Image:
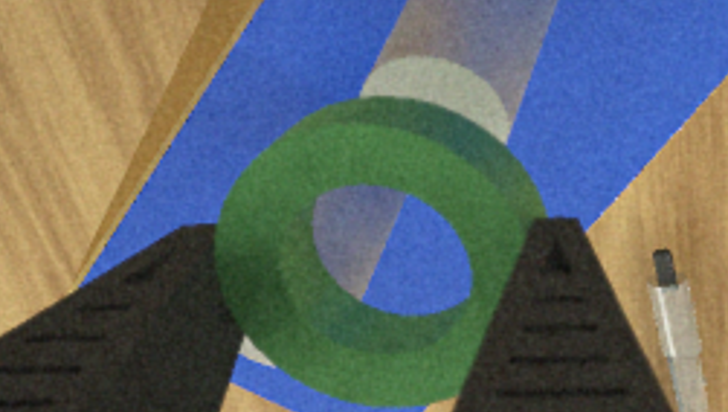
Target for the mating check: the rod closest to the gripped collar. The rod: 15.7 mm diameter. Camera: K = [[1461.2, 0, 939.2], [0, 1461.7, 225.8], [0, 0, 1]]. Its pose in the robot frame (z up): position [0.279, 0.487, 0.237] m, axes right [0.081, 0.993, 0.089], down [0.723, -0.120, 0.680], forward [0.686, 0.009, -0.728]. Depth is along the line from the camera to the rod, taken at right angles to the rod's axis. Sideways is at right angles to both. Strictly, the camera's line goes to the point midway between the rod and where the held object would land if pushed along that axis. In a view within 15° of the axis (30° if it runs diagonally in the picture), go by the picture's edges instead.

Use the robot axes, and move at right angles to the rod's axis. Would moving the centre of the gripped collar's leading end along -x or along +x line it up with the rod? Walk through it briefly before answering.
Move right ≈ -1.7 mm, along [0.56, 0.82, 0.10]
Move to the far side ≈ -0.1 mm, along [0.82, -0.57, 0.02]
x: -1.7 × 0.56 + -0.1 × 0.82 = -1.0 mm
Answer: -x

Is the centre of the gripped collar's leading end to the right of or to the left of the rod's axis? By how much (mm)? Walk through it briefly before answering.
Leading end at (403, 235), rod at (434, 117)
Gap along the axis ≈ 18.8 mm
Pushed straight on, it lands at (450, 124)
Its miss has a component of 16.8 px right
Scale that way ≈ 9.78 px/mm
Offset = 16.8 / 9.78 = 1.7 mm
Answer: right, 1.7 mm

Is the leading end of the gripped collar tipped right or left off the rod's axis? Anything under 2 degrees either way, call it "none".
right

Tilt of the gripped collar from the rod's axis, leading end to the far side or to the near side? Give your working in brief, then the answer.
Leading end at (403, 235)
10 mm back along its center line: (371, 278)
If it were straight, that would be at (374, 304)
The difference has a component of 20.3 px to the near side
At about 7.68 px/mm, that's 20.3 / 7.68 = 2.6 mm
Its tail end leans asin(2.6 / 10) = 15° that way, so its leading end points to the far side
Answer: far side

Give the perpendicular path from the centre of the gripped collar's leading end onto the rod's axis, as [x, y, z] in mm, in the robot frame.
[-1.0, -1.4, -0.2]

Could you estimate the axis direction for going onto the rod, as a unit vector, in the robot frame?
[0.07, 0.07, -1.00]

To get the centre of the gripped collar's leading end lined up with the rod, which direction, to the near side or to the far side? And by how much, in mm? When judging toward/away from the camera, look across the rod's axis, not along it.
near side, 0.1 mm

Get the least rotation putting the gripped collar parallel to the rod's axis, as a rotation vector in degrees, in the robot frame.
[3, 16, 1]
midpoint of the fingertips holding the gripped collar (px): (393, 256)
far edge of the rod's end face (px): (413, 168)
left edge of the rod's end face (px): (362, 88)
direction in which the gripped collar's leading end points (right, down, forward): [-0.04, -0.39, 0.92]
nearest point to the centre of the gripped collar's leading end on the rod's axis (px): (386, 228)
